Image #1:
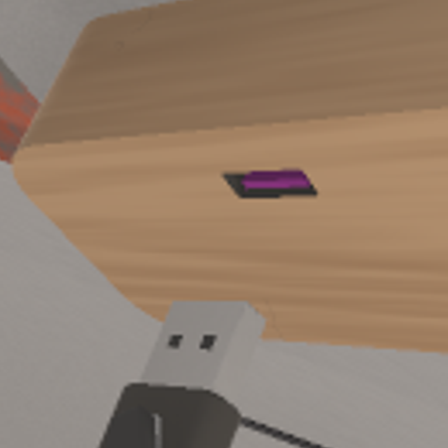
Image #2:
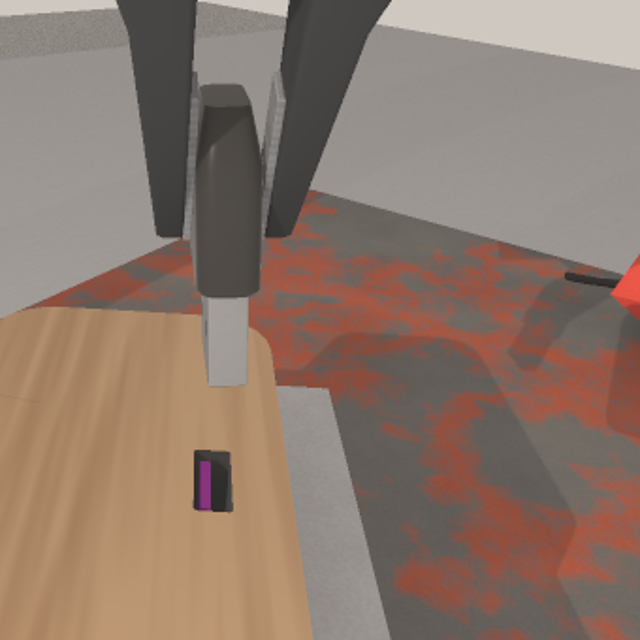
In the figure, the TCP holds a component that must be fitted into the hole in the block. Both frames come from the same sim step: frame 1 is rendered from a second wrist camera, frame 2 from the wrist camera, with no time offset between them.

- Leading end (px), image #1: (219, 309)
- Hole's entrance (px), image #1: (269, 184)
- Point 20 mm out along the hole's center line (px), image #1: (205, 319)
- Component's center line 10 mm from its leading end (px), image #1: (189, 383)
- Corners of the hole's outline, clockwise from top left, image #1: (220, 173), (302, 168), (319, 196), (239, 198)
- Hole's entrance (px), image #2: (212, 479)
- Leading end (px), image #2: (223, 360)
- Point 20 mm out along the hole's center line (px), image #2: (223, 344)
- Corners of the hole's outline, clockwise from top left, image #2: (194, 449), (230, 451), (233, 512), (193, 510)
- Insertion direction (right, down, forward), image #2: [-0.05, 0.92, 0.39]
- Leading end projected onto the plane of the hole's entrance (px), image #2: (212, 486)
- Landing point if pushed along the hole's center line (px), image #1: (278, 184)

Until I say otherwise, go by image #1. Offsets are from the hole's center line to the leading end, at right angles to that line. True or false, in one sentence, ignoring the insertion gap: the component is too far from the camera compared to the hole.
False, it is not too far from the camera.

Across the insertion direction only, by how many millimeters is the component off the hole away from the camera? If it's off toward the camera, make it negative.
-1 mm

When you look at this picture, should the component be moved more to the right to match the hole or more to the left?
left

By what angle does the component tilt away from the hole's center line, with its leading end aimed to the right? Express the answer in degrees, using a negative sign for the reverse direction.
-3

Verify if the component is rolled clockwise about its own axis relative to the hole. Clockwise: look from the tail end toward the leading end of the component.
No

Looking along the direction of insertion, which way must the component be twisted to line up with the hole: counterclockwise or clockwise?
clockwise

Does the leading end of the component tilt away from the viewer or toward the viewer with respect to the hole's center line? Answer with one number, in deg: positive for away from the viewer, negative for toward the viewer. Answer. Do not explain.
-3

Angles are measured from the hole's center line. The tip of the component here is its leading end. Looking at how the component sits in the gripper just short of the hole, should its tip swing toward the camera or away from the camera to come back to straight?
Its tip should swing 3° away from the camera.
